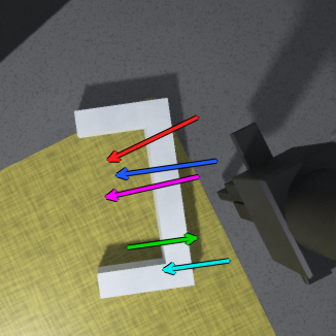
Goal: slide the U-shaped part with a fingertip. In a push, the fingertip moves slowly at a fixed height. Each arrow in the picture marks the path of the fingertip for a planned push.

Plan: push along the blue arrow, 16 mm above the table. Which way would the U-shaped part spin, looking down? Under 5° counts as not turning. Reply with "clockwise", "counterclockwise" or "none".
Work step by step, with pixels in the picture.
The push goes from (215, 161) to (118, 175).
In the picture, it goes mostly left.
The center of mass is at (147, 195).
The push's line passes above the center of mass.
Pushing left, above the center of mass, turns it counterclockwise.
Answer: counterclockwise
